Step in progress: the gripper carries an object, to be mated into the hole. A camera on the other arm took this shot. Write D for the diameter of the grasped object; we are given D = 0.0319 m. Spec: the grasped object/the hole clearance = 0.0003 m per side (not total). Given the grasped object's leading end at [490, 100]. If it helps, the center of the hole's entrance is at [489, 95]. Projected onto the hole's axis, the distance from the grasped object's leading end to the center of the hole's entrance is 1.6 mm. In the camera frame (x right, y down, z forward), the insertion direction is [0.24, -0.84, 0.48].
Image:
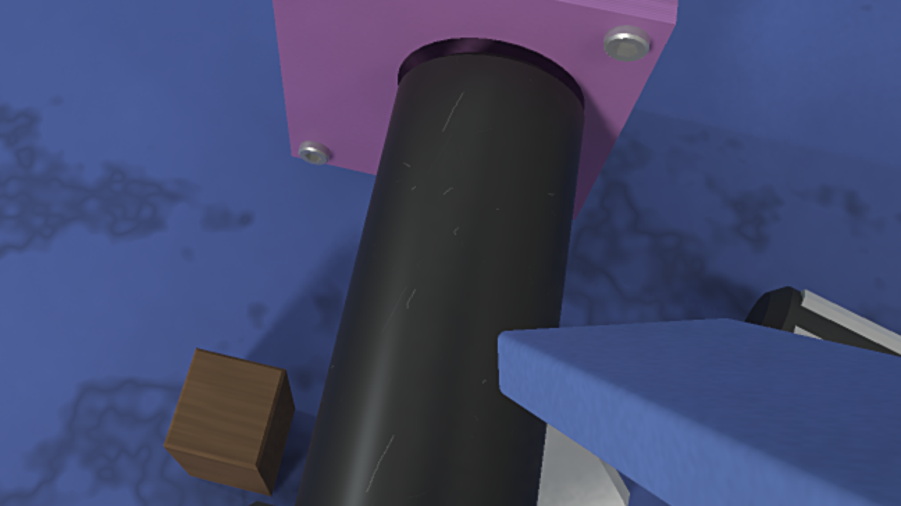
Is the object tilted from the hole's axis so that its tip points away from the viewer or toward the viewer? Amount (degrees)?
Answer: 0°
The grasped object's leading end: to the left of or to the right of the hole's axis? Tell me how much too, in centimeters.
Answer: Right, 0.04 cm
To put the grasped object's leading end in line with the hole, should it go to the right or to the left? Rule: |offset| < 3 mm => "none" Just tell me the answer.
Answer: none
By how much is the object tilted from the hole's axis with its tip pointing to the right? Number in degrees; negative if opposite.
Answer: -1
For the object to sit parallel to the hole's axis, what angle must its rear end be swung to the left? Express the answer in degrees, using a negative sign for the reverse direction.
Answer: +1
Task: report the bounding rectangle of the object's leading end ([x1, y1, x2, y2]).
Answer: [410, 52, 573, 143]
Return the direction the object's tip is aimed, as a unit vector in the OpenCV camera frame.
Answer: [0.22, -0.85, 0.48]
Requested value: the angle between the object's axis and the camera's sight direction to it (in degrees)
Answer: 57°
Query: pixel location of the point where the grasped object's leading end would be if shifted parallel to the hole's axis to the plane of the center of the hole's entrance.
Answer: [492, 93]
